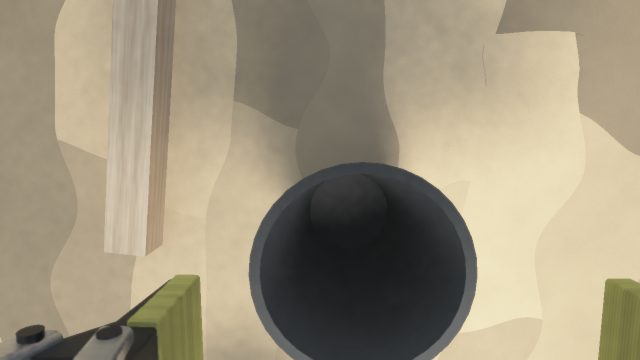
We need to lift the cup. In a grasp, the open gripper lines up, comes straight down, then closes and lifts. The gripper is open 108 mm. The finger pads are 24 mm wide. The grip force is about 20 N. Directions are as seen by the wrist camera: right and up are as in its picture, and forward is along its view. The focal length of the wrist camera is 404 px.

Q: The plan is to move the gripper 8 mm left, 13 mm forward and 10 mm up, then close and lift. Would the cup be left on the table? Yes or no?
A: Yes

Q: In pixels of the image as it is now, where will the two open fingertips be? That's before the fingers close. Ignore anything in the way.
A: (188, 274) and (543, 277)

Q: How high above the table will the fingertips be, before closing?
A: 105 mm

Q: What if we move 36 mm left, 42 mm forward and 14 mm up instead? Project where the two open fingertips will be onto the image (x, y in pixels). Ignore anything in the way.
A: (139, 246) and (425, 247)

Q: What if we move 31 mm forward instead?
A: (227, 290) and (538, 293)

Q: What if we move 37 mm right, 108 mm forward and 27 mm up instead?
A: (328, 202) and (529, 203)

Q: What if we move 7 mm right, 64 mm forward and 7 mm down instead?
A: (262, 285) and (513, 288)

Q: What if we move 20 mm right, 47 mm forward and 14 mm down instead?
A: (289, 315) and (567, 318)
